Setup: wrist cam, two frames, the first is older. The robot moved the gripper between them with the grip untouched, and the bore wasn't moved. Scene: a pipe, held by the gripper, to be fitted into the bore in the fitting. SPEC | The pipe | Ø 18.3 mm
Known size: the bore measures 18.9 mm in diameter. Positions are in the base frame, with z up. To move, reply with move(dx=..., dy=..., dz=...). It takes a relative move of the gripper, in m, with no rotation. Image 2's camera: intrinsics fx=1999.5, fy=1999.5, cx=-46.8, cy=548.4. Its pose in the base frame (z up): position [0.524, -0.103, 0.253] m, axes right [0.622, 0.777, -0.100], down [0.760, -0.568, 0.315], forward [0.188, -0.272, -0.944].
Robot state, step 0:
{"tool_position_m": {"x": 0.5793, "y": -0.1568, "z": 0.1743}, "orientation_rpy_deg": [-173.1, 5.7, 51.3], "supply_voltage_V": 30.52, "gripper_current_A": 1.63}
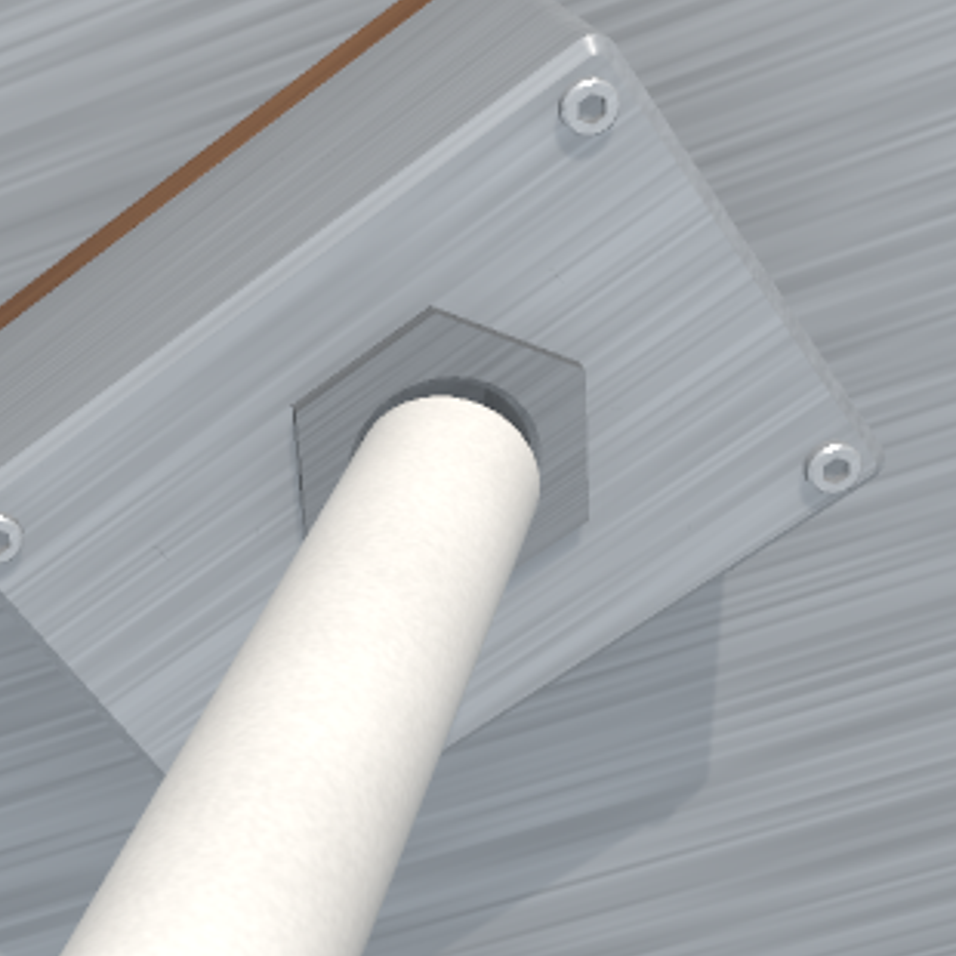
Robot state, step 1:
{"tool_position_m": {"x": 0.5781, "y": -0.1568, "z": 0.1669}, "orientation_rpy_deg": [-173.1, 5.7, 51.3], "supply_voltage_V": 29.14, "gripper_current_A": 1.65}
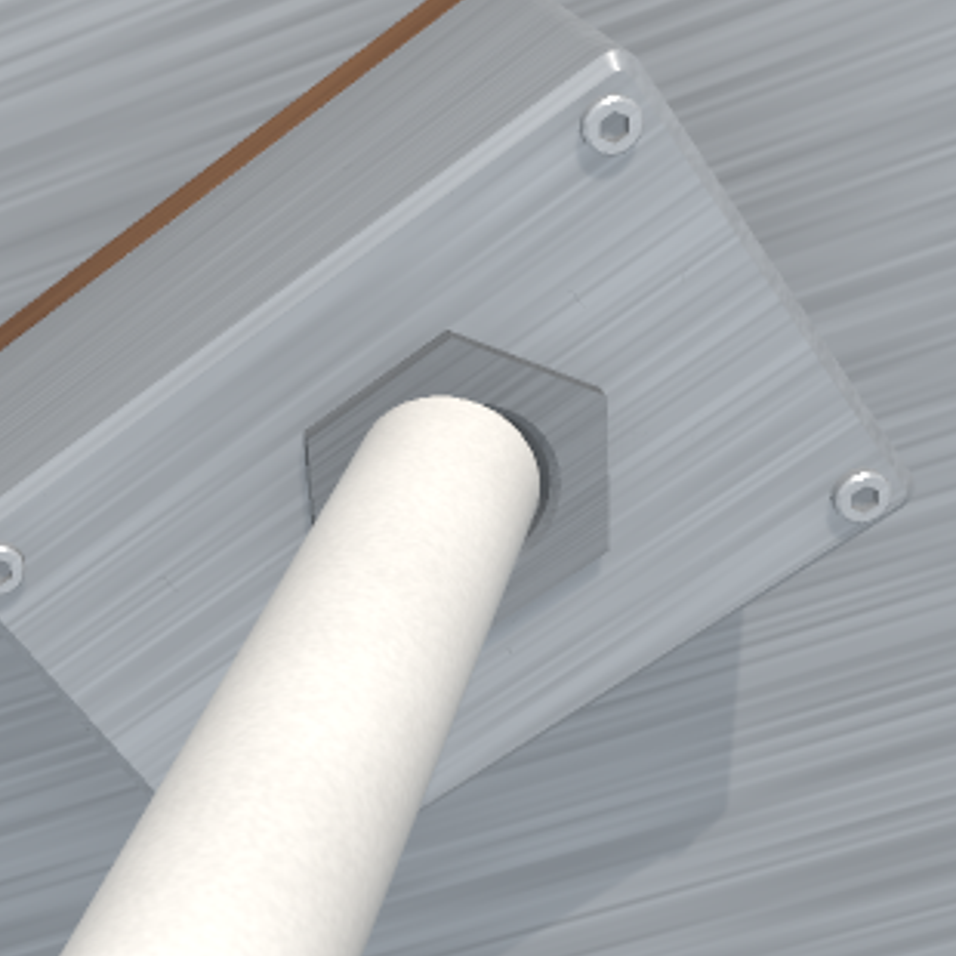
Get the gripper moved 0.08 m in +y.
move(dx=0.0000, dy=0.0800, dz=0.0000)
